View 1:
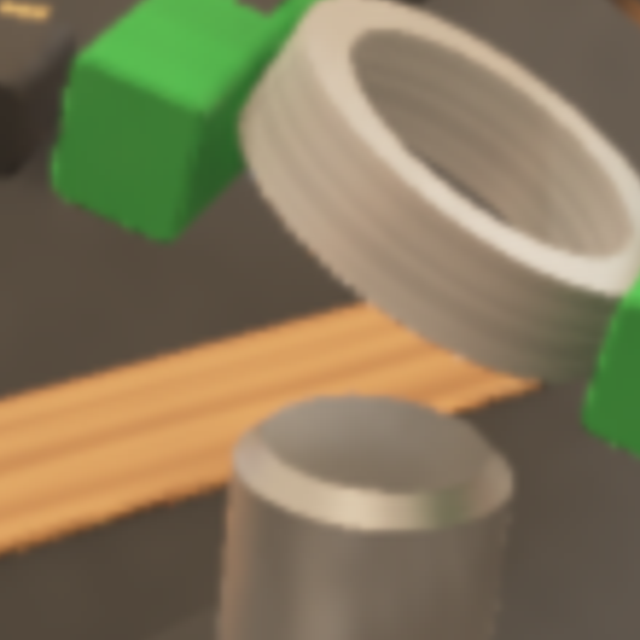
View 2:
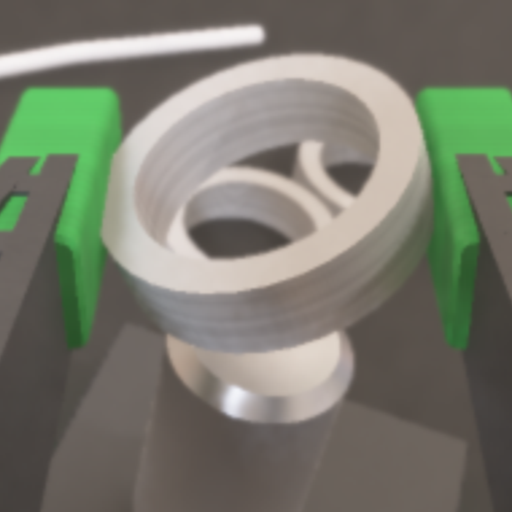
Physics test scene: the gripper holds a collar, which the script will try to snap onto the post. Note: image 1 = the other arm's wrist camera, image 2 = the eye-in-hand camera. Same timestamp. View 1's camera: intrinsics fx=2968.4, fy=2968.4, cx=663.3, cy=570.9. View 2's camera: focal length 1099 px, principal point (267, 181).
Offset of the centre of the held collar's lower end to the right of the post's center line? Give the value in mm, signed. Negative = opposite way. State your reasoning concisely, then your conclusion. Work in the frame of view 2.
Bottom at (279, 226), post at (264, 334)
Gap along the axis ≈ 17.1 mm
Pushed straight on, it lands at (248, 339)
Its miss has a component of 14.0 px to the left
Scale that way ≈ 9.03 px/mm
Offset = 14.0 / 9.03 = 1.6 mm
Final answer: -1.6
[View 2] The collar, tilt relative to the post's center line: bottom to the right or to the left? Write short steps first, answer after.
Bottom at (279, 226)
10 mm back along its center line: (250, 154)
If it were straight, that would be at (300, 148)
The difference has a component of 46.7 px to the left
At about 10.54 px/mm, that's 46.7 / 10.54 = 4.4 mm
Its tail end leans asin(4.4 / 10) = 26° that way, so its bottom points to the right
Final answer: right
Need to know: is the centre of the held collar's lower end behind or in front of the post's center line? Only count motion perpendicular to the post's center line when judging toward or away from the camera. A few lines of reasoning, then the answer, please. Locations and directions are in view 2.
View 2: bottom at (279, 226), post at (264, 334)
View 1: bottom at (426, 233), post at (376, 442)
Let g be the gap along the axis, d the offset away from view 2's camera, and s the offset to the right in view 2
s ≈ -1.5 mm
In view 2 it looks 10.8 mm out along the axis: 0.69 g + 0.72 d + 0.01 s = 10.8
In view 1 it looks 15.6 mm out along the axis: 0.9 g - 0.37 d + 0.21 s = 15.6
Solving: g = 17.1 mm, d = -1.4 mm
Final answer: in front
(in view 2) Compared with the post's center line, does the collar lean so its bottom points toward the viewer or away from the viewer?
away
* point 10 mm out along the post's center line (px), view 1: (389, 321)
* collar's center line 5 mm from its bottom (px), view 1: (464, 182)
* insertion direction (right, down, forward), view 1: [-0.14, 0.88, 0.45]
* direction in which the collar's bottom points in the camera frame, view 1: [-0.58, 0.69, 0.43]
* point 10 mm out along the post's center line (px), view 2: (282, 270)
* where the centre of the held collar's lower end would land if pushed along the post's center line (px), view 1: (402, 442)
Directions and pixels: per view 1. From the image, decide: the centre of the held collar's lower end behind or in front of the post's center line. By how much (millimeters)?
behind, 0.4 mm
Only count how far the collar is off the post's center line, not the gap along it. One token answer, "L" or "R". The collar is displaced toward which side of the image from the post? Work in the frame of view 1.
R
